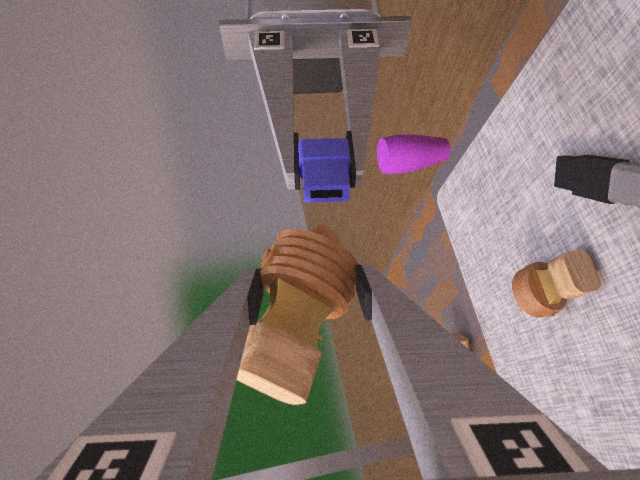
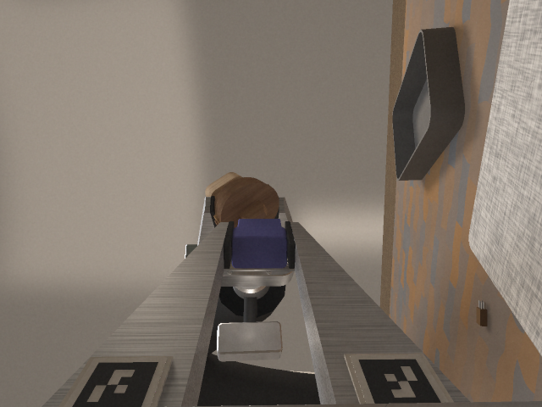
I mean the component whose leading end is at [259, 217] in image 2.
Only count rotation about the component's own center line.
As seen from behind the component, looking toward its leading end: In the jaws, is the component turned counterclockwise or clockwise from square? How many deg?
clockwise, 29°
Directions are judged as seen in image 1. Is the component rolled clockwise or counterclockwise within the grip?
clockwise
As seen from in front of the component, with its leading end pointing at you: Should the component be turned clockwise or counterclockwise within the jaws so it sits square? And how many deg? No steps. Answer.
clockwise, 29°
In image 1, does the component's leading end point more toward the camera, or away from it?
away
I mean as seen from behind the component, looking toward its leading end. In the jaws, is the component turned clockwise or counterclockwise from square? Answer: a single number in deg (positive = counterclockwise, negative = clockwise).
-29
